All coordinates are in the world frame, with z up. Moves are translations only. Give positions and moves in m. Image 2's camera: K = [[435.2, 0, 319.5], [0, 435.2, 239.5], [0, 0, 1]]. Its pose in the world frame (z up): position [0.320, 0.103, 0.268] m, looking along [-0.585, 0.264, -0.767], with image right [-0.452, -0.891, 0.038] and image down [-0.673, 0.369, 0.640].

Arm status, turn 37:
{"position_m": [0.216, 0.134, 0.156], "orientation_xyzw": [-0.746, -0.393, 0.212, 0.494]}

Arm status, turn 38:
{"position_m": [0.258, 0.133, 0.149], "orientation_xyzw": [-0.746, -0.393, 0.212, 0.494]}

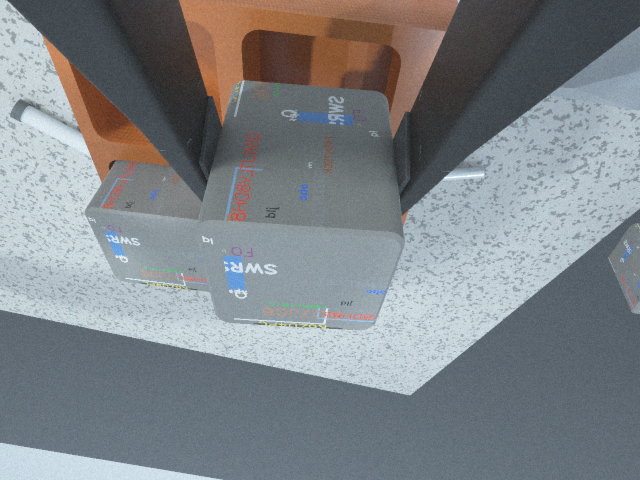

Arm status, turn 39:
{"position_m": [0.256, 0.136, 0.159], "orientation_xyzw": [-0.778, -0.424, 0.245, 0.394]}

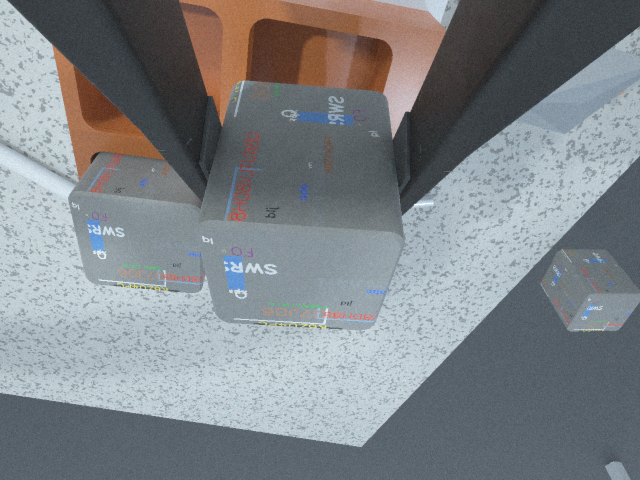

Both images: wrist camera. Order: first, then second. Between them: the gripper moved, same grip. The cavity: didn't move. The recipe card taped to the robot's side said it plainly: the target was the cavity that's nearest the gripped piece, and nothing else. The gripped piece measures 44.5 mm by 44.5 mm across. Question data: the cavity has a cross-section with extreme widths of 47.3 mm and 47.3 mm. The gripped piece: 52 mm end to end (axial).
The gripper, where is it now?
[0.256, 0.136, 0.159]
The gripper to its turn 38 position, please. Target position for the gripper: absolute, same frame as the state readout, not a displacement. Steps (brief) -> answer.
Now at [0.256, 0.136, 0.159]
Move by [0.002, -0.003, -0.010]
x: 0.256 + 0.002 = 0.258
y: 0.136 - 0.003 = 0.133
z: 0.159 - 0.010 = 0.149
Answer: [0.258, 0.133, 0.149]
